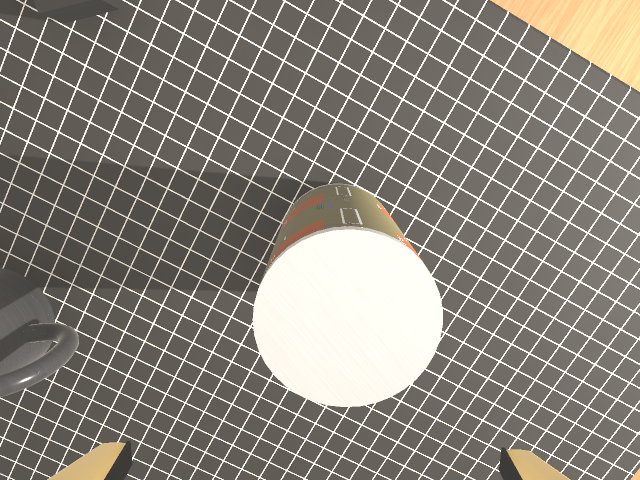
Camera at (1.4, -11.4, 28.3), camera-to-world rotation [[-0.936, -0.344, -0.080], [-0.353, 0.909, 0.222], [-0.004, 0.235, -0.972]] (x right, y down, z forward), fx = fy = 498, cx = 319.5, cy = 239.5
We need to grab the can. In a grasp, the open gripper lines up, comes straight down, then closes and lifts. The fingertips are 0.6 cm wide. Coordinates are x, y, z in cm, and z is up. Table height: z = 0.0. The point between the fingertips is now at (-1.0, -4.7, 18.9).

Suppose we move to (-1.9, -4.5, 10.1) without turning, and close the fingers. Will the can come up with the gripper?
Yes.

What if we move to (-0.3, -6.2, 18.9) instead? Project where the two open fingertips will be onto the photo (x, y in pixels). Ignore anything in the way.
(117, 381) and (500, 388)

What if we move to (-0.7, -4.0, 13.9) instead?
(174, 364) and (427, 369)

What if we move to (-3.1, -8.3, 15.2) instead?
(290, 282) and (579, 287)
